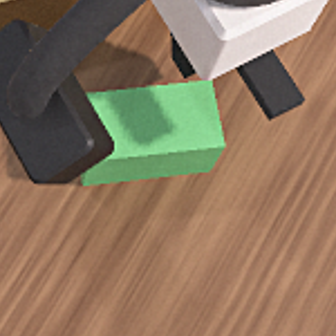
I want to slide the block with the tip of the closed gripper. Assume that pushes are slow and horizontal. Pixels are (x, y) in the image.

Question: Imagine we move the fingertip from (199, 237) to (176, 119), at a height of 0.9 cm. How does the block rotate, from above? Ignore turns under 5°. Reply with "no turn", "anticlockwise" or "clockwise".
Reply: anticlockwise
